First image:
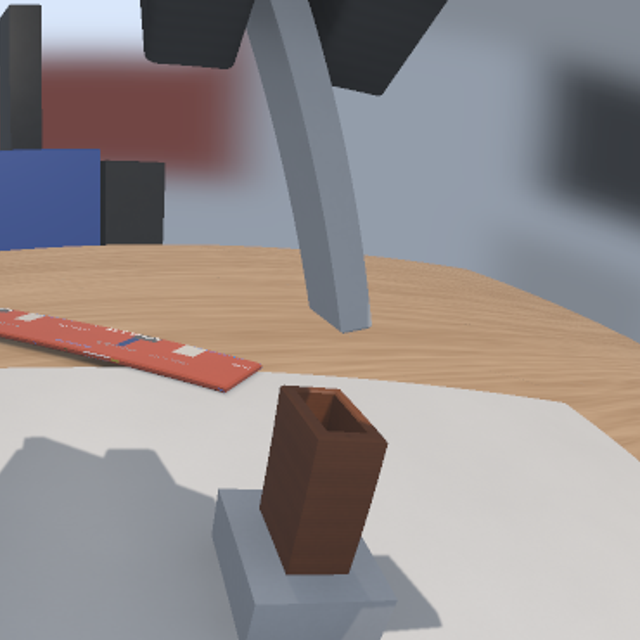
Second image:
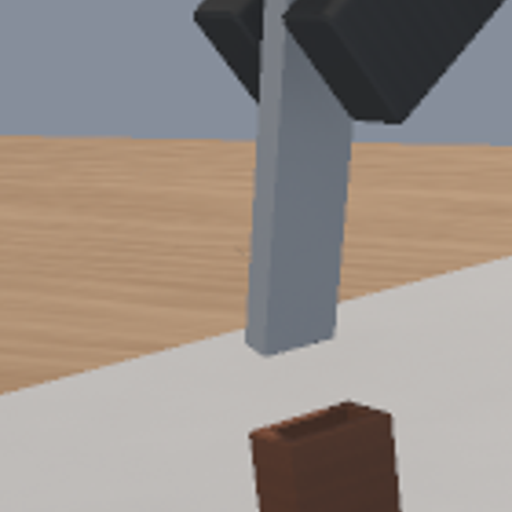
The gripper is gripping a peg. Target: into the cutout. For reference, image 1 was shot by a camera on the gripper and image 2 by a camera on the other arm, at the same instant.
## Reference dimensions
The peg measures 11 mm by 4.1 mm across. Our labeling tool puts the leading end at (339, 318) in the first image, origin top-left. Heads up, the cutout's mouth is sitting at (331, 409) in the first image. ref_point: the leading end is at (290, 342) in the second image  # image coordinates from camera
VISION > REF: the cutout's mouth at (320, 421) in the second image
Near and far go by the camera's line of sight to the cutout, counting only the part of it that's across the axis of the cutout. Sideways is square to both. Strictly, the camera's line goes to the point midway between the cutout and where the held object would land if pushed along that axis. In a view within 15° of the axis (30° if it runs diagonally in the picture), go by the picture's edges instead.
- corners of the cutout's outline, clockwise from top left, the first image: (296, 389), (334, 392), (369, 432), (328, 430)
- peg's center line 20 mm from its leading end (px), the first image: (313, 161)
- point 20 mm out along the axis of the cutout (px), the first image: (356, 256)
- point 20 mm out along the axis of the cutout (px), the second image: (303, 270)
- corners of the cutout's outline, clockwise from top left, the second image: (268, 429), (346, 405), (371, 413), (293, 438)
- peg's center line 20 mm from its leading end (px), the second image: (300, 196)
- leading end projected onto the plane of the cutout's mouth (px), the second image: (299, 426)
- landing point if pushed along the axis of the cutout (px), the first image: (325, 400)
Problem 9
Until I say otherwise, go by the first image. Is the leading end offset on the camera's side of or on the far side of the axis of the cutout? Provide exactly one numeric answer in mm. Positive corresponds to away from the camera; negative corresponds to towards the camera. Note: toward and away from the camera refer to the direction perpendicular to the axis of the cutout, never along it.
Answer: 2.9
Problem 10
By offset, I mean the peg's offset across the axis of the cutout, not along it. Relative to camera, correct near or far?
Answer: Near
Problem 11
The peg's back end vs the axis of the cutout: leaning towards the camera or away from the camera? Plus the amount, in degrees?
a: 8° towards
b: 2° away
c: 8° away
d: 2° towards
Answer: a
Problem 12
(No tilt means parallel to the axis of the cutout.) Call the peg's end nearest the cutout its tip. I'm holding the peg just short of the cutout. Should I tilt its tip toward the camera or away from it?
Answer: Toward the camera.
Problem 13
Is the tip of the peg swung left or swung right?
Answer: It's swung right.
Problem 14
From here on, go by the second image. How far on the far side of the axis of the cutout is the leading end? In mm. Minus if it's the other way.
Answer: -1.5
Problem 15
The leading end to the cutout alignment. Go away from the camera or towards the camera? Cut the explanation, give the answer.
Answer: away
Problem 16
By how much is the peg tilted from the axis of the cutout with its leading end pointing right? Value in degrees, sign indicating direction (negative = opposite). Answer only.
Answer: -10
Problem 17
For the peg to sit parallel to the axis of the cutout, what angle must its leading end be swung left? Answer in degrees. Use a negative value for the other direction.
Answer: -10
